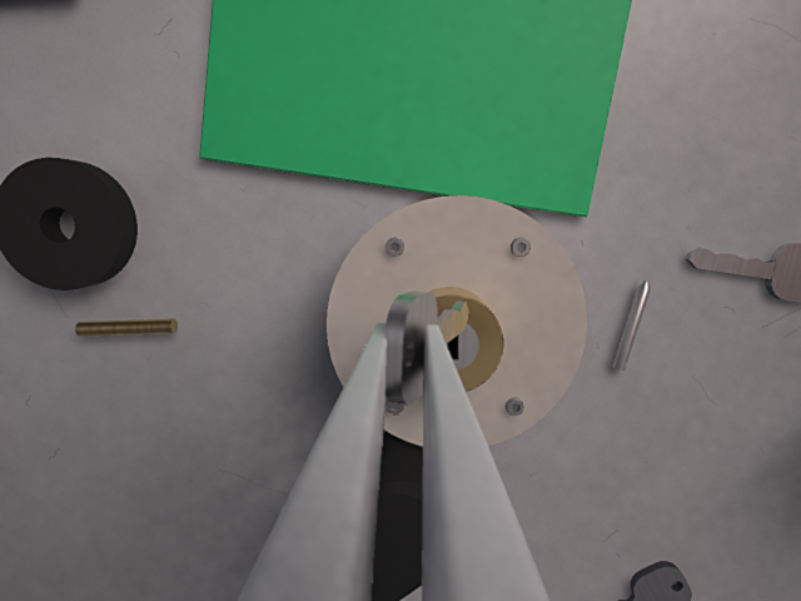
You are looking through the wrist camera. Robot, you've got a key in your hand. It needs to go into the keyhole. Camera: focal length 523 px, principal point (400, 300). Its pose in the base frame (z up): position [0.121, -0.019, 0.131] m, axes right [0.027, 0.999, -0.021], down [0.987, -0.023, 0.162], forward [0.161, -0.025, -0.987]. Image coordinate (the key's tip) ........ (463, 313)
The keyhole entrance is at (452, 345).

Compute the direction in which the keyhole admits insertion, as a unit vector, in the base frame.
[0.00, 0.00, -1.00]
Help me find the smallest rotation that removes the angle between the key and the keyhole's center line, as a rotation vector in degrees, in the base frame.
[-20, 1, 0]
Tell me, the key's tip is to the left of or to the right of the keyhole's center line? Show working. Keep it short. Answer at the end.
Tip at (463, 313), keyhole at (452, 345)
Gap along the axis ≈ 2.3 mm
Pushed straight in, it lands at (462, 311)
Its miss has a component of 9.4 px to the right
Scale that way ≈ 4.15 px/mm
Offset = 9.4 / 4.15 = 2.3 mm
Final answer: right
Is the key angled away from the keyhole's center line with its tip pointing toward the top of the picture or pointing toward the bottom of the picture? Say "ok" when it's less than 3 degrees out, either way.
ok
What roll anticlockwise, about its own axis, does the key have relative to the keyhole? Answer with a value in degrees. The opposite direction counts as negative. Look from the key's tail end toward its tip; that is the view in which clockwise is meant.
-2
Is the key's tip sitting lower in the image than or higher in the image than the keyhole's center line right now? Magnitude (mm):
higher, 8.3 mm
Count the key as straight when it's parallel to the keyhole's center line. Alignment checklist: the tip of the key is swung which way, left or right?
right
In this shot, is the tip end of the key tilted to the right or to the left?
It's tilted to the right.
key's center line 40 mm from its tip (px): (403, 351)
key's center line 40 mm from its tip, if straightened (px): (488, 359)
